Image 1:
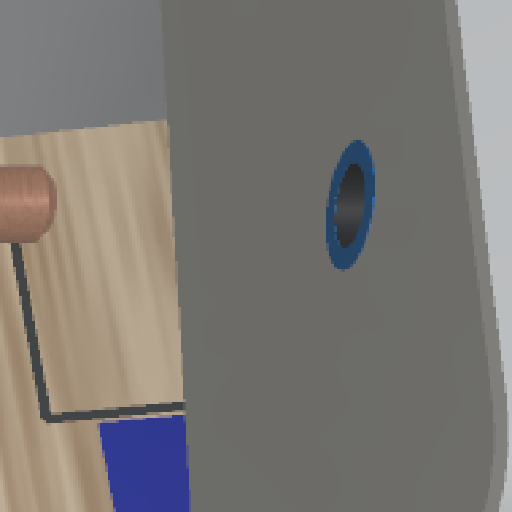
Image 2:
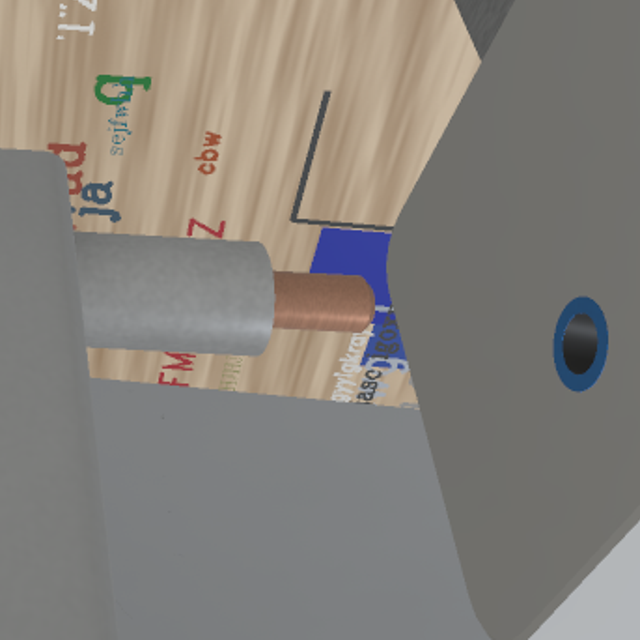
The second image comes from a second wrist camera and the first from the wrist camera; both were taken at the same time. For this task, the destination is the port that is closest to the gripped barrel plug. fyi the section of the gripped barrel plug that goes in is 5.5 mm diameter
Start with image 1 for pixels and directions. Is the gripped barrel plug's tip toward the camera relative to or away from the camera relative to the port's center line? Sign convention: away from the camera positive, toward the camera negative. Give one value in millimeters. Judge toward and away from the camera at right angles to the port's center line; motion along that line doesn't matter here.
0.0
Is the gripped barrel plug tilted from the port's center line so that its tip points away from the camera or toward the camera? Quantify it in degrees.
away, 7°
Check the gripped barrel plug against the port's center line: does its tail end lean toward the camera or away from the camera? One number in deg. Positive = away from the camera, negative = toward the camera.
-7
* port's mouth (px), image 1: (349, 205)
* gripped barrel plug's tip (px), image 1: (48, 204)
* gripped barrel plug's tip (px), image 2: (367, 304)
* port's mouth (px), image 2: (579, 343)
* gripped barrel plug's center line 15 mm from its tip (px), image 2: (215, 296)
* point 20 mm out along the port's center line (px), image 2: (379, 306)
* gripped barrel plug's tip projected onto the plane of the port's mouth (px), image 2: (579, 343)
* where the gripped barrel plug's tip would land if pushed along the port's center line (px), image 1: (349, 206)
